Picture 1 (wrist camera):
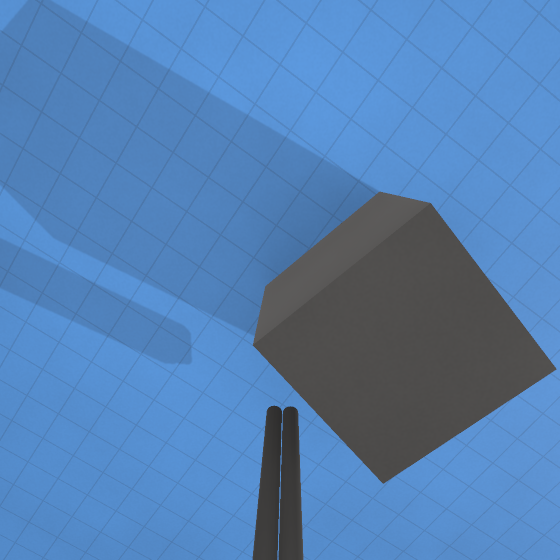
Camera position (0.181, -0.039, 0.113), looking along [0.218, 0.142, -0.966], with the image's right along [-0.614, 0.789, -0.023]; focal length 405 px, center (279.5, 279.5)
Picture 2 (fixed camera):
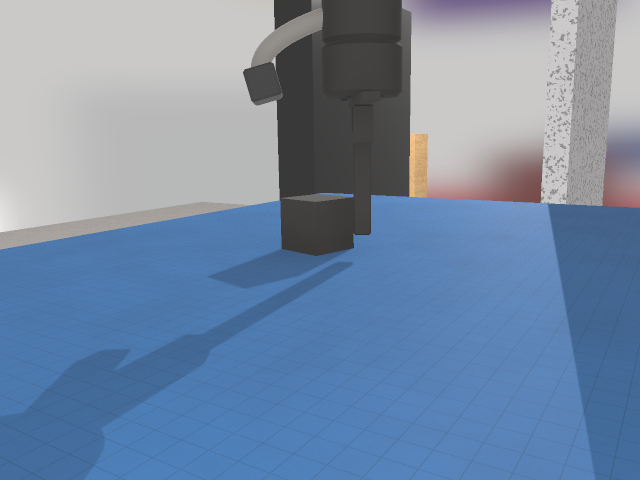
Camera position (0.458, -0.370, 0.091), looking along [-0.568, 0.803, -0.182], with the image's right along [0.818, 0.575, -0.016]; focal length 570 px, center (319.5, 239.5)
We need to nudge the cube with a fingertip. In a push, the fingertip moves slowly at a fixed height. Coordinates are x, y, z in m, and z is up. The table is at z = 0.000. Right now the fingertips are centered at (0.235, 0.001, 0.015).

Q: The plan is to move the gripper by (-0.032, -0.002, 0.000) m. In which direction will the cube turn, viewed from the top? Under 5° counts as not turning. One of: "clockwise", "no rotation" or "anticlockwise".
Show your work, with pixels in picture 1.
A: The push goes from (282, 424) to (351, 337).
In picture 1, it goes mostly up.
The center of mass is at (381, 319). Projected to the push's height, it's at (376, 311).
The push's line passes through the center of mass.
Pushing up, through the center of mass, slides it with almost no turn.
Answer: no rotation

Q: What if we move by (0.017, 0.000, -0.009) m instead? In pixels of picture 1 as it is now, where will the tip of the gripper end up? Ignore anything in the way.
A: (248, 445)

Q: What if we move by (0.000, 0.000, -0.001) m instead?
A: (282, 421)

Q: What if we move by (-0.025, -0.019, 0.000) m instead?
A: (282, 318)

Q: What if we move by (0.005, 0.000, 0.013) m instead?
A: (268, 470)

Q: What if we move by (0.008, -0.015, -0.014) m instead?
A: (229, 386)
